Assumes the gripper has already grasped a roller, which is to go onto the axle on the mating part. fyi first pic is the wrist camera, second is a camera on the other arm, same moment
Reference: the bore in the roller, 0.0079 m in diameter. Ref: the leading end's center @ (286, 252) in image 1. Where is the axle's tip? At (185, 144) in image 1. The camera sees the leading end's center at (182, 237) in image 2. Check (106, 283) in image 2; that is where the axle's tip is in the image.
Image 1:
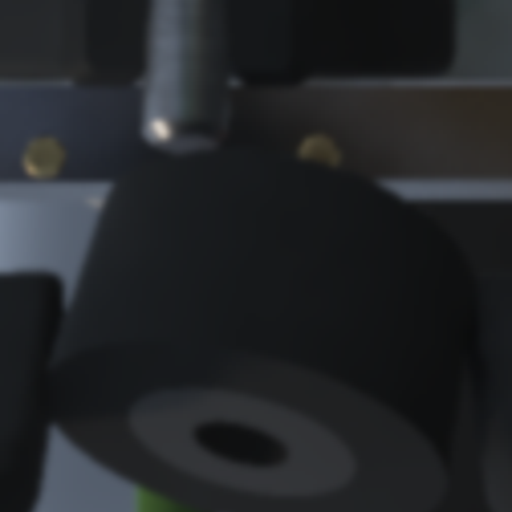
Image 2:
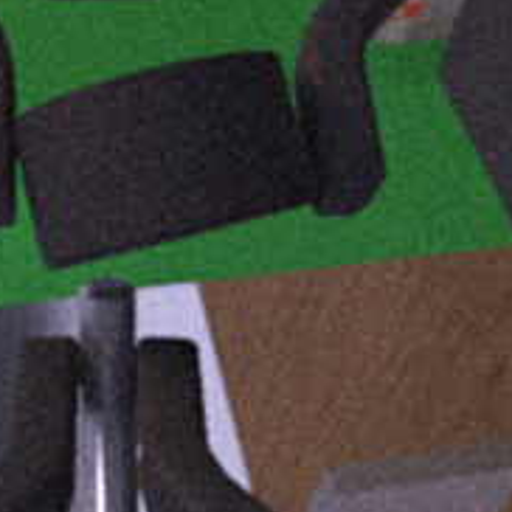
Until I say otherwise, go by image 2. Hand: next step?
Swing the roller's tail end 14° right and 15° toward the camera, pivoting on its leading end. Shift the roller 9 mm left and 7 mm away from the camera. Then slide it straight on.
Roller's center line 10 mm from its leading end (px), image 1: (261, 358)
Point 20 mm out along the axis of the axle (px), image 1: (178, 390)
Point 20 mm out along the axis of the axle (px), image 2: (103, 121)
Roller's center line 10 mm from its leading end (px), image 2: (161, 153)
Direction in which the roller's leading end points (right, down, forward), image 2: [0.25, 0.95, -0.18]
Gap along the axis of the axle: 7 mm
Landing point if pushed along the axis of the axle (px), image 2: (183, 299)
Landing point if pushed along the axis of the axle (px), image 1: (286, 169)
